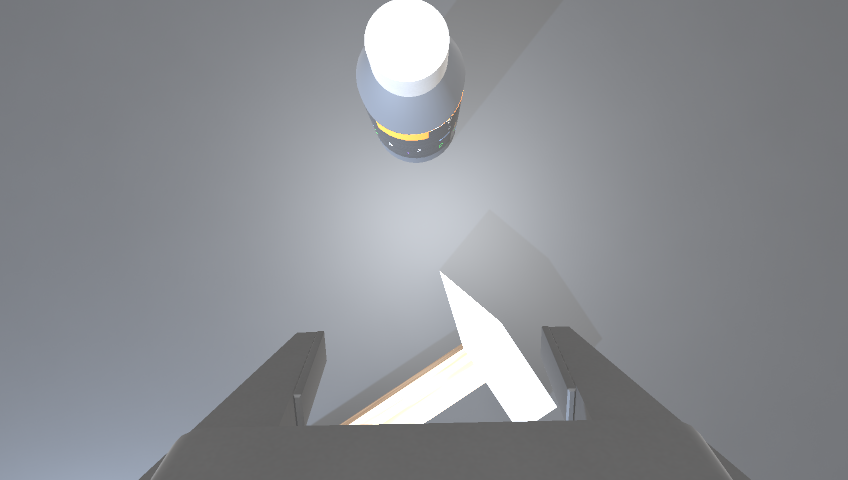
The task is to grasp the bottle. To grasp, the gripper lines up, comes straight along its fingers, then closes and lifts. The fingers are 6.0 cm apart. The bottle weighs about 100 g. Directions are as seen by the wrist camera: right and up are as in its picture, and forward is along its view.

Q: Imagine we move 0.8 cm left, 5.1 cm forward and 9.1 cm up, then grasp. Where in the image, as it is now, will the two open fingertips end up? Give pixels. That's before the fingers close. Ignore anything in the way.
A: [328, 72] and [491, 68]

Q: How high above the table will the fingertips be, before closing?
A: 9.5 cm

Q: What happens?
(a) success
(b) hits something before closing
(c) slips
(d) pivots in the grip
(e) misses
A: a

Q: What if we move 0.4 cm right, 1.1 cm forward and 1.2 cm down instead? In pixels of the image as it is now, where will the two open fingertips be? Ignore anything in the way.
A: [343, 380] and [545, 376]

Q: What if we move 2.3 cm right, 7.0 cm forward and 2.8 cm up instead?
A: [412, 245] and [562, 241]

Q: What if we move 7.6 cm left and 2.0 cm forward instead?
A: [93, 334] and [283, 329]
